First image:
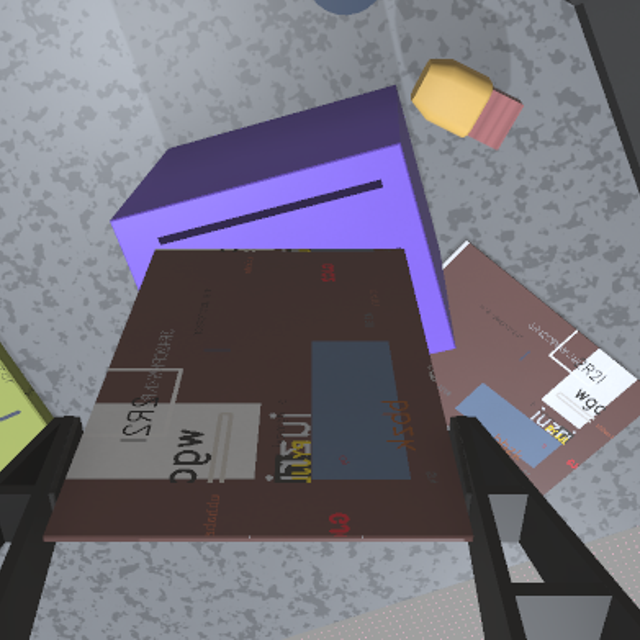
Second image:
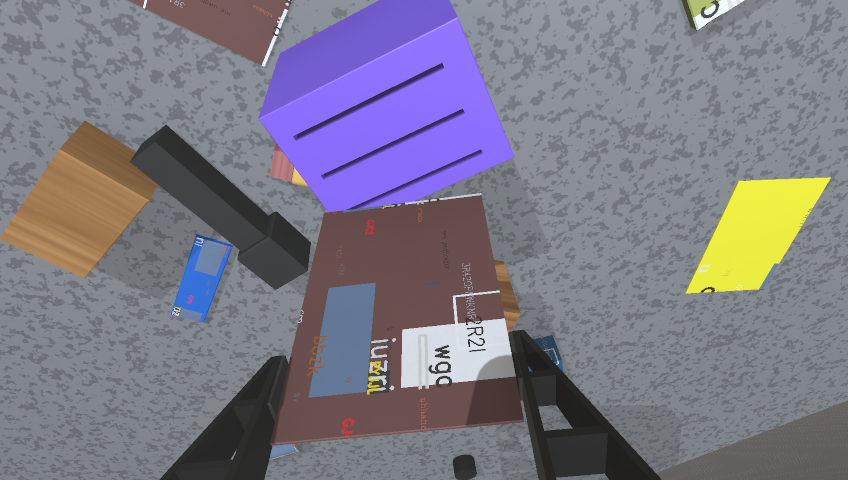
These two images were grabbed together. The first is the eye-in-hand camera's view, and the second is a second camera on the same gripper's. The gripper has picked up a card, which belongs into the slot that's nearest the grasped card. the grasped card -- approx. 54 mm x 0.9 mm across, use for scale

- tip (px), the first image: (279, 249)
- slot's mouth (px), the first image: (267, 213)
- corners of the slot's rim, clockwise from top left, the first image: (158, 237), (379, 179), (381, 187), (161, 244)
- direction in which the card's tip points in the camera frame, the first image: [0.00, -0.42, 0.91]
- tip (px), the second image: (402, 203)
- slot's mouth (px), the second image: (412, 182)
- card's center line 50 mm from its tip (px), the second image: (398, 309)
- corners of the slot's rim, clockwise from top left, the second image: (346, 209), (480, 149), (482, 154), (349, 213)
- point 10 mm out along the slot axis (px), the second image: (414, 198)
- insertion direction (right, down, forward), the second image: [-0.10, -0.63, 0.77]
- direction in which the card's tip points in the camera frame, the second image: [-0.02, -0.62, 0.79]
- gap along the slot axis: 15.7 mm
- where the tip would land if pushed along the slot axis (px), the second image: (399, 179)
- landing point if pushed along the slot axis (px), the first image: (287, 223)
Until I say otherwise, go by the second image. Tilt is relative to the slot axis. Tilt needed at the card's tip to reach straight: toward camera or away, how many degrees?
Toward, 2°
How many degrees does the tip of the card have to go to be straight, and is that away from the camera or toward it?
2°, toward the camera
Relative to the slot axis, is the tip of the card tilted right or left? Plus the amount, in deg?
right, 5°
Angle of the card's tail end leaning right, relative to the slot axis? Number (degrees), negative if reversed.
-5
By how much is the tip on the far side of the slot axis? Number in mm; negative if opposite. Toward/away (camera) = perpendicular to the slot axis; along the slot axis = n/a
-2.3
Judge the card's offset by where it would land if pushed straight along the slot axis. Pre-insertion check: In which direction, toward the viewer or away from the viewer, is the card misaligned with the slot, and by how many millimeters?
Toward the viewer, 2.3 mm
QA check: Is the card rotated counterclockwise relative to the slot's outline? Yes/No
No
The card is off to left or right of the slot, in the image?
Left
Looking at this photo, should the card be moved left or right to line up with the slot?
It should be moved right.
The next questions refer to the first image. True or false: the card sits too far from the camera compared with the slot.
True
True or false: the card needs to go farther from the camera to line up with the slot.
False
